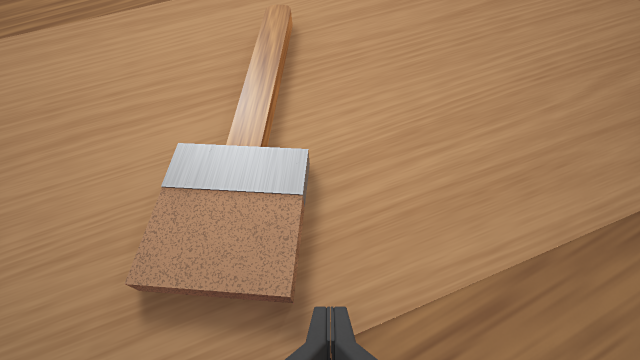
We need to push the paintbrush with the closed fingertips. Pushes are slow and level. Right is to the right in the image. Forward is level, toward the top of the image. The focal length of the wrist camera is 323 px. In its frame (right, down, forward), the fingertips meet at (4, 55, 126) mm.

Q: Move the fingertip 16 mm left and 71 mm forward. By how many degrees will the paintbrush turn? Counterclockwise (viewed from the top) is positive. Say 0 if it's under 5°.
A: 0

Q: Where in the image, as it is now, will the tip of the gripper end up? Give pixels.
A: (297, 169)
